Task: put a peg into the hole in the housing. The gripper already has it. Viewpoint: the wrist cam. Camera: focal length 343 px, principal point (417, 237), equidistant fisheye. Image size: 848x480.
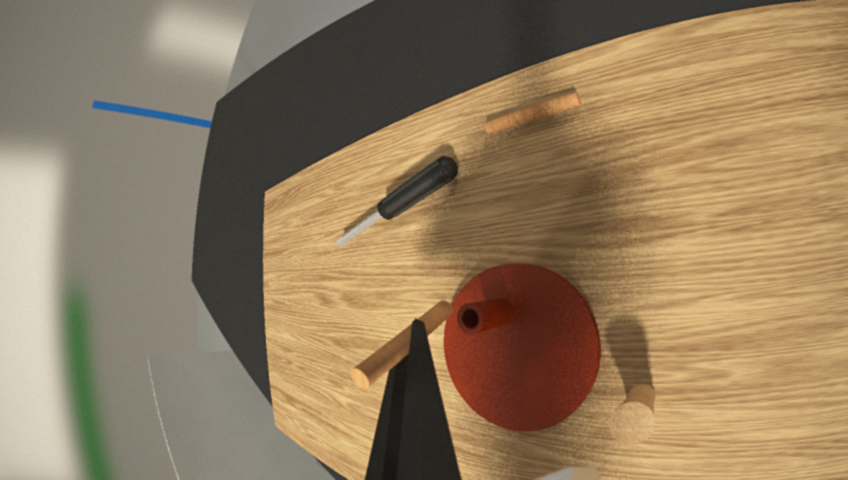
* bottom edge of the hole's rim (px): (471, 328)
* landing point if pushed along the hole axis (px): (459, 306)
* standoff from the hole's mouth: 11.7 mm
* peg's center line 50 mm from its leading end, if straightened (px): (361, 320)

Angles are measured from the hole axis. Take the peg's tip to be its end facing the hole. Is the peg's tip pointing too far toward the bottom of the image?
No

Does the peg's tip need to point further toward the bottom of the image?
Yes
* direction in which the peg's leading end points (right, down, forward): [0.55, -0.26, 0.79]
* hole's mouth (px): (469, 319)
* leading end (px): (445, 308)
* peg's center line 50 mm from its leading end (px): (378, 363)

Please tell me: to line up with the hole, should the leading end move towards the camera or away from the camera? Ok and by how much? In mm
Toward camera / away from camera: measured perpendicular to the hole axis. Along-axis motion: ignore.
towards, 4.9 mm

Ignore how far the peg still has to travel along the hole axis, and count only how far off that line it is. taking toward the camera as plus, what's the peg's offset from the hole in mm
-4.9 mm
